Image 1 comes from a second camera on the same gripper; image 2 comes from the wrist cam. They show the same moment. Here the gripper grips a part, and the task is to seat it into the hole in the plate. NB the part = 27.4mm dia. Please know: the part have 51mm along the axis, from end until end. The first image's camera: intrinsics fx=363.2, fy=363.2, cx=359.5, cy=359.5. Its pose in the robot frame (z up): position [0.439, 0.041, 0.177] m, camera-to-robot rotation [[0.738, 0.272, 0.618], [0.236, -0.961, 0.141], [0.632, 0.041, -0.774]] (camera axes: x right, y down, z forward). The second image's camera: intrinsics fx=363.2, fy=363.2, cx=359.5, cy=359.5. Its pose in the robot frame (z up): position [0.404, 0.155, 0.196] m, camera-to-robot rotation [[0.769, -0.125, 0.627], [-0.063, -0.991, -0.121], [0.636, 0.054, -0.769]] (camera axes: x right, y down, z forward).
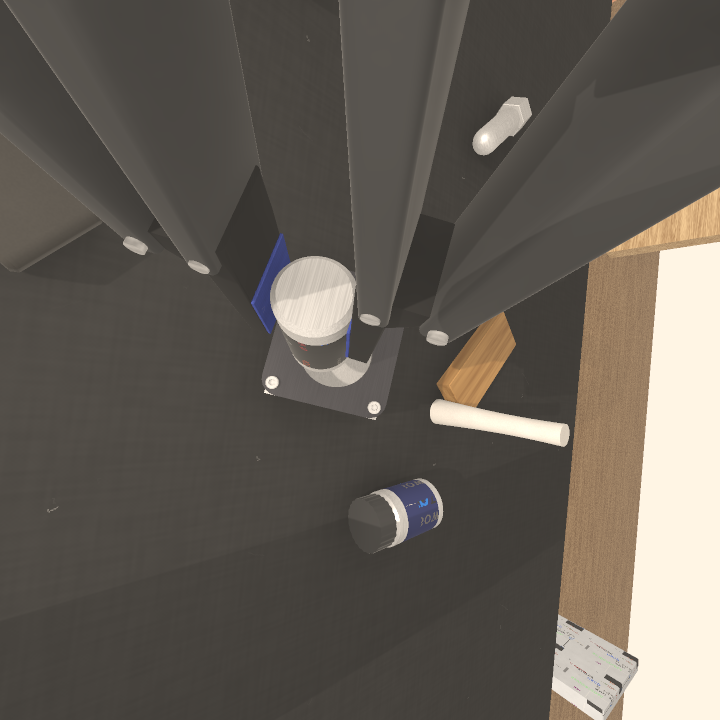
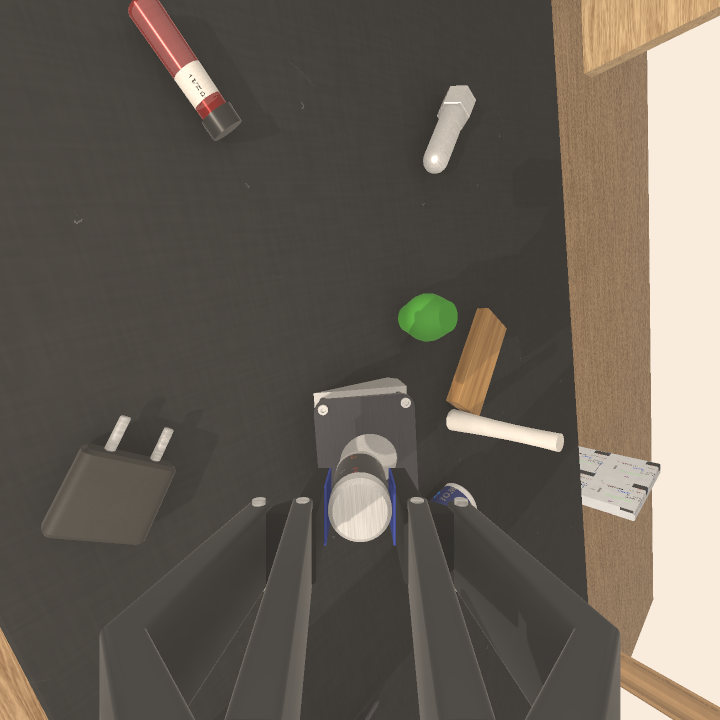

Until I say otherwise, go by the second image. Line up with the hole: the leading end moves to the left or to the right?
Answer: Right
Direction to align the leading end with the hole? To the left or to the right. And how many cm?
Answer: Right, 0.69 cm
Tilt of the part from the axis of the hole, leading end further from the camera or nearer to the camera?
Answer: Further
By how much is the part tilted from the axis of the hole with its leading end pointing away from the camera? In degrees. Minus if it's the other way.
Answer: 8
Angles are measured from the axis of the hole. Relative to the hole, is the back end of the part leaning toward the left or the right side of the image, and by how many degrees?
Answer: Toward the left side, 4 degrees
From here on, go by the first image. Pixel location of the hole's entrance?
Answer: (336, 350)
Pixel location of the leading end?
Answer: (322, 342)
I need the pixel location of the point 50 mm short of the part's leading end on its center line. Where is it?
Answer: (314, 293)
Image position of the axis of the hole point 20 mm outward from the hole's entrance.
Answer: (338, 343)
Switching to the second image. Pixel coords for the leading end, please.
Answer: (360, 474)
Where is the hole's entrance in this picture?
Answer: (369, 462)
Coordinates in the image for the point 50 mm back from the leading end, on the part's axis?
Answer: (360, 511)
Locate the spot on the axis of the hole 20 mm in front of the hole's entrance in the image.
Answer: (373, 476)
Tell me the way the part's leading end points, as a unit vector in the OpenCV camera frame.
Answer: [0.00, 0.00, 1.00]
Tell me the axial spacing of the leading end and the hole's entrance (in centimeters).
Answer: 1.42 cm
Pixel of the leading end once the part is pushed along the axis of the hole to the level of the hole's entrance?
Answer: (357, 464)
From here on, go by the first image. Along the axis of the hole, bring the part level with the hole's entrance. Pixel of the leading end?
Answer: (322, 347)
